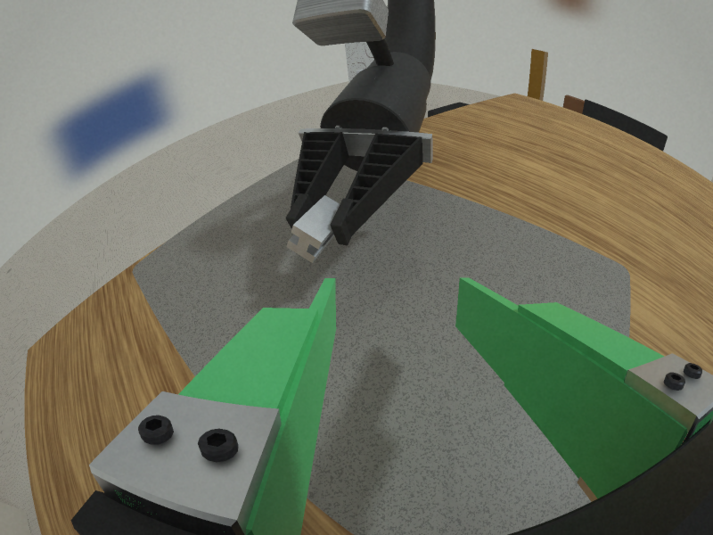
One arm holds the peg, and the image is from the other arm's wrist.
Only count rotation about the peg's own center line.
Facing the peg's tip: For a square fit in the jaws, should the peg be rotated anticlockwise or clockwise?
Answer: Anticlockwise
